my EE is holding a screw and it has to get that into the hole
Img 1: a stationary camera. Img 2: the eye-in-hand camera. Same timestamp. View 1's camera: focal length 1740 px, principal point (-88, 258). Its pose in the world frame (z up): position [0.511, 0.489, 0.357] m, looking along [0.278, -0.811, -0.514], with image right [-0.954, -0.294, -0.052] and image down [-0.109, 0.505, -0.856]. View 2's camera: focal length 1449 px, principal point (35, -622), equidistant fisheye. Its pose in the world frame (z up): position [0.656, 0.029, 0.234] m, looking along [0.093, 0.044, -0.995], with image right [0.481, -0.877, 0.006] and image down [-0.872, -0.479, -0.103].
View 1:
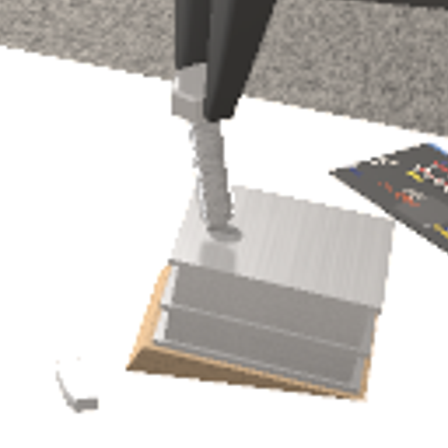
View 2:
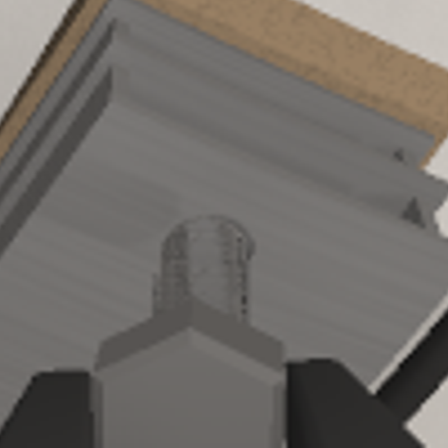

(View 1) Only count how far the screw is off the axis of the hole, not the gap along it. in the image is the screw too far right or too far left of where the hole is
too far left
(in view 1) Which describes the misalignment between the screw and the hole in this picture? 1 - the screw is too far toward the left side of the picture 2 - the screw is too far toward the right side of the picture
1
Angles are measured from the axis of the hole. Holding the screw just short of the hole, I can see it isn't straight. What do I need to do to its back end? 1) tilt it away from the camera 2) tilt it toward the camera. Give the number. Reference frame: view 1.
1
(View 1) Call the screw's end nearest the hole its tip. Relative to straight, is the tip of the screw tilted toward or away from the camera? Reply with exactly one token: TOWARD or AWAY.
AWAY
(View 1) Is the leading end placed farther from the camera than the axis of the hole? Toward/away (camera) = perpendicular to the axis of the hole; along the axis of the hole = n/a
no
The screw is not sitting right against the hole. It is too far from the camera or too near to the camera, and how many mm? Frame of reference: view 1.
Too near to the camera, by 3 mm.
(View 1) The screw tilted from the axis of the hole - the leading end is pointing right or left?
right
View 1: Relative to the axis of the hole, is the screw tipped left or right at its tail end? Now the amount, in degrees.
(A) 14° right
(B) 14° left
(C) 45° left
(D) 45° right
B
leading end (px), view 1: (217, 215)
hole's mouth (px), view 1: (225, 233)
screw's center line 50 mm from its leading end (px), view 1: (202, 101)
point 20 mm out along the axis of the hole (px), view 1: (235, 184)
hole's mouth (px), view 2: (208, 249)
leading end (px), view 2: (204, 254)
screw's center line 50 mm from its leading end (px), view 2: (190, 393)
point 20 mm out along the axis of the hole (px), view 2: (214, 334)
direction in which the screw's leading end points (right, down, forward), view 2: [0.14, 0.29, 0.95]
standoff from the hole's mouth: 8 mm
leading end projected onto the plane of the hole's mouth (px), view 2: (201, 222)
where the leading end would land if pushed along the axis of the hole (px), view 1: (212, 235)
